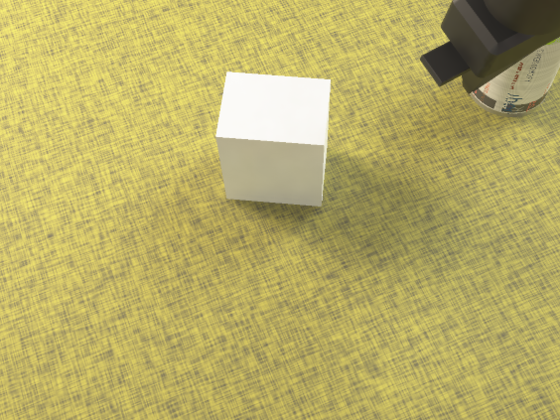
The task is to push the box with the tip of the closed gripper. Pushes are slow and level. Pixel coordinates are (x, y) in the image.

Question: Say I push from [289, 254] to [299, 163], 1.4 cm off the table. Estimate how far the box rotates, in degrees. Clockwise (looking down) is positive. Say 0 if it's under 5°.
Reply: -38
